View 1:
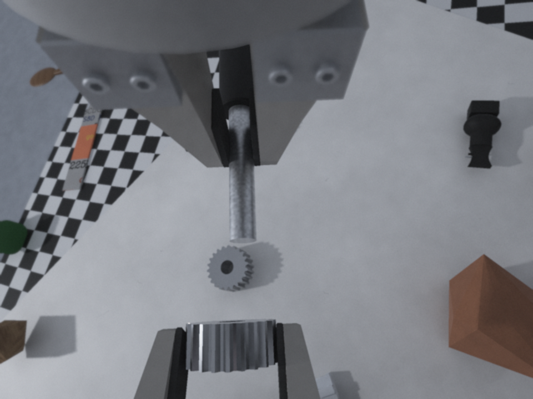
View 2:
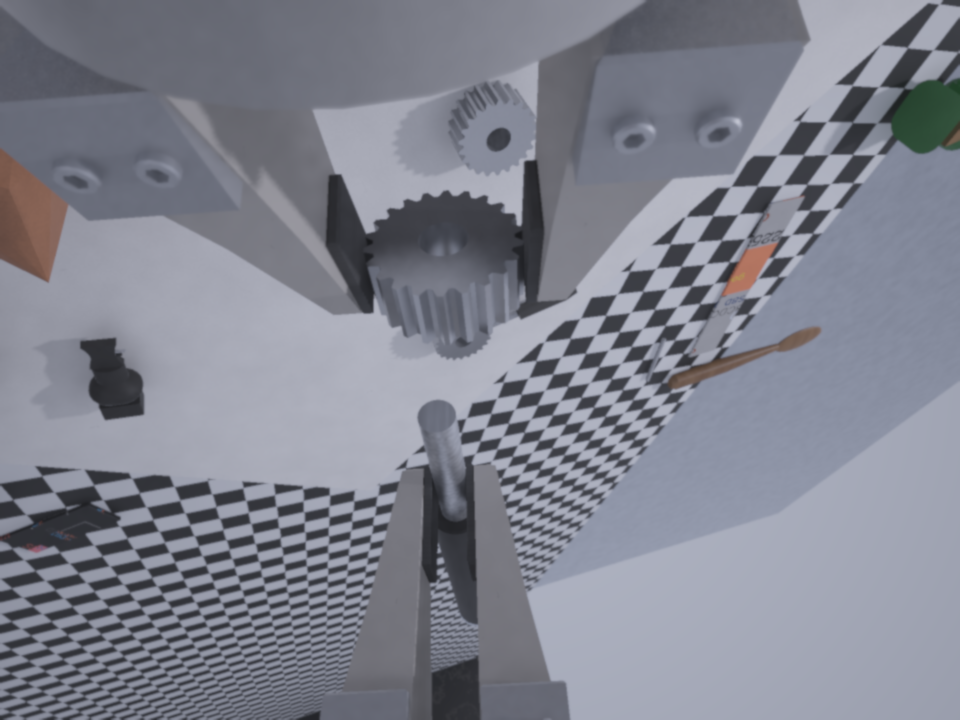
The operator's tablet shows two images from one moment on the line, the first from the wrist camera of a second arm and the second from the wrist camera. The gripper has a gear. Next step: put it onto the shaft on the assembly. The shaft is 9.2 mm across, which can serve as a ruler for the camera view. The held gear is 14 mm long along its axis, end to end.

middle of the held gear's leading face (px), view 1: (231, 321)
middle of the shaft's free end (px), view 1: (243, 240)
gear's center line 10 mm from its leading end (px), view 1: (231, 352)
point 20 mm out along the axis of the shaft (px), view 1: (244, 302)
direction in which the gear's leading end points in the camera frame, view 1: [-0.04, -0.95, 0.31]
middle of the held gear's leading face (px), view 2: (450, 288)
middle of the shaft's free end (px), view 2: (436, 415)
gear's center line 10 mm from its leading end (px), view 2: (445, 252)
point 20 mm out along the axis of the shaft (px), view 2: (425, 363)
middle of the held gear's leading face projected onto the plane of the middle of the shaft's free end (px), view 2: (460, 362)
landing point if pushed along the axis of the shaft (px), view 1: (231, 249)

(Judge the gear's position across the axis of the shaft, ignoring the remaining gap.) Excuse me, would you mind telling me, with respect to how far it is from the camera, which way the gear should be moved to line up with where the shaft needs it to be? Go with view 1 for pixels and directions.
Nearer the camera

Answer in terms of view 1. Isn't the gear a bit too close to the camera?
No

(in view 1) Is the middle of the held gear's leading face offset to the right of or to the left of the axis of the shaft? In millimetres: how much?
4.3 mm left

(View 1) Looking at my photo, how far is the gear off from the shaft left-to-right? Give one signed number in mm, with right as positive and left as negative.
-4.3 mm

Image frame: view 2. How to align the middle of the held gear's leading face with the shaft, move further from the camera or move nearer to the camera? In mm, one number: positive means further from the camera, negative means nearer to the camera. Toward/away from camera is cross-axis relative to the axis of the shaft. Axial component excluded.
-14.4

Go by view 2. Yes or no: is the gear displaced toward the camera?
No
